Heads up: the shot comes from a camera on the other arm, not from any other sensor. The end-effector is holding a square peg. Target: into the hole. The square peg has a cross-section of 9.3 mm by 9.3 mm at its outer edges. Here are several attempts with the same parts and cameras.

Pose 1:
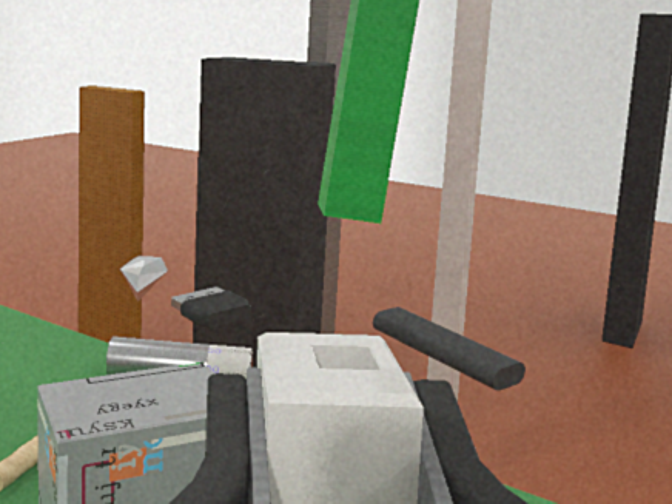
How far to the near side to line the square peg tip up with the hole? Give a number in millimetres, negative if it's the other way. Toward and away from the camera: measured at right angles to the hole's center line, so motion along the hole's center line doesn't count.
2.5
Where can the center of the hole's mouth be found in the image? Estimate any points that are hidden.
[344, 356]
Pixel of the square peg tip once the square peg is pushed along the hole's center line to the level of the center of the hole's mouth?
[341, 349]

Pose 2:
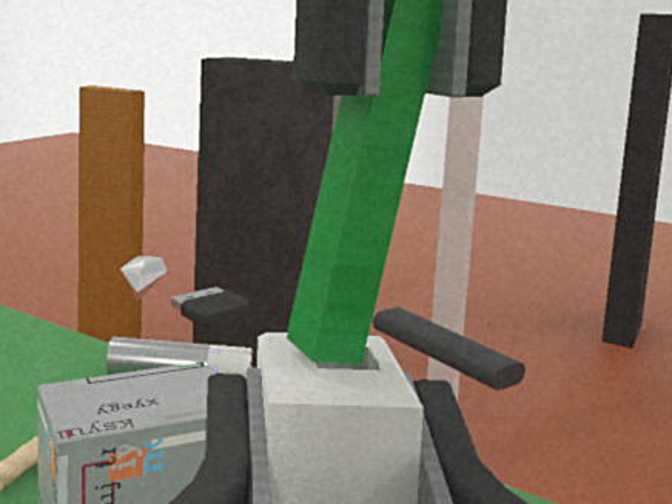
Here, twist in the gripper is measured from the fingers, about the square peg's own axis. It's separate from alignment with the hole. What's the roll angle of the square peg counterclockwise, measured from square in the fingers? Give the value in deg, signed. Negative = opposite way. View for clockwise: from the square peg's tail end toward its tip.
7.3
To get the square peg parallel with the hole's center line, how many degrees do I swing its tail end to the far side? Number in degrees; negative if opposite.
-3.9
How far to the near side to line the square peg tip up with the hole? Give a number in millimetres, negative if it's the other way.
-1.6
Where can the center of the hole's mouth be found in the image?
[344, 356]
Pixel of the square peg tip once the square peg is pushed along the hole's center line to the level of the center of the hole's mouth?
[322, 357]
